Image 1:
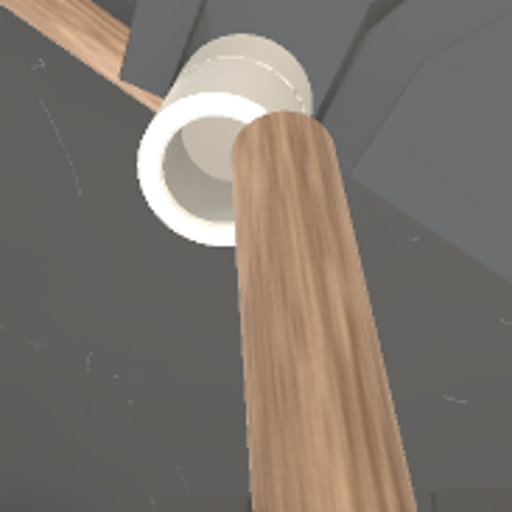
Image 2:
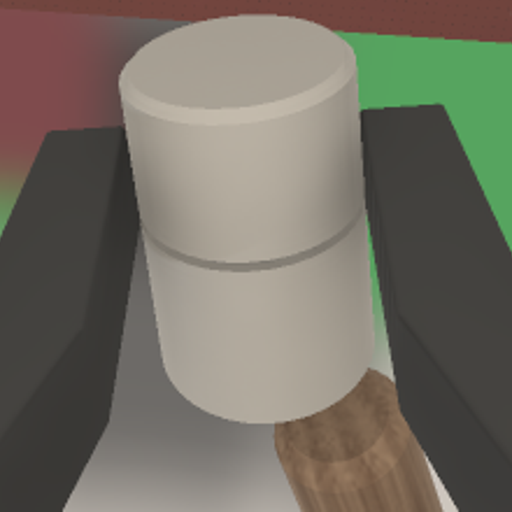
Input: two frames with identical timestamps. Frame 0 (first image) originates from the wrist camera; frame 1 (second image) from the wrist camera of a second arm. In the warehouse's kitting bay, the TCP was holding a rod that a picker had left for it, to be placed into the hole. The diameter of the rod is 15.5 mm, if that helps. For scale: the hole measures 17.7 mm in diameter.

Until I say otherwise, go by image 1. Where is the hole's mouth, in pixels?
(218, 172)

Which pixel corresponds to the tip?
(282, 151)

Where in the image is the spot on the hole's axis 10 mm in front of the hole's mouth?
(209, 197)

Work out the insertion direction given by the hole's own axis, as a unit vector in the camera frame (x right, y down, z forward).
[0.07, -0.47, 0.88]

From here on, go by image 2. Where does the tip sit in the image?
(336, 412)

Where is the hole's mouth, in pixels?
(266, 335)

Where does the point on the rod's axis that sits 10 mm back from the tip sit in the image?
(359, 472)

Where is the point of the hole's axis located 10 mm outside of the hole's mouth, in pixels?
(274, 401)

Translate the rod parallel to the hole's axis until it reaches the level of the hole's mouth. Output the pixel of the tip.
(334, 389)

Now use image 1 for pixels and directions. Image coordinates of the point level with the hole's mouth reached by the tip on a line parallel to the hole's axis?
(283, 144)

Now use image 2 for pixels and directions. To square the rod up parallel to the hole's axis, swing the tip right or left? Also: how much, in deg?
Right, 12°

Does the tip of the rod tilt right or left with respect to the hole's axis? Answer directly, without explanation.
Left

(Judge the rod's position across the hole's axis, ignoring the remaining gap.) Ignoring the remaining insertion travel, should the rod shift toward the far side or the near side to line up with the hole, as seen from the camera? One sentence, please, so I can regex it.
It should shift toward the far side.

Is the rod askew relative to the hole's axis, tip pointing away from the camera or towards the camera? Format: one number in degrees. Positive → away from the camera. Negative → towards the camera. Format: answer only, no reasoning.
-5

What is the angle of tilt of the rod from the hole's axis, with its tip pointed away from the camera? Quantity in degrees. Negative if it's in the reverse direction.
-5

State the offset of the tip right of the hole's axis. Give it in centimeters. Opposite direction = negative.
0.70
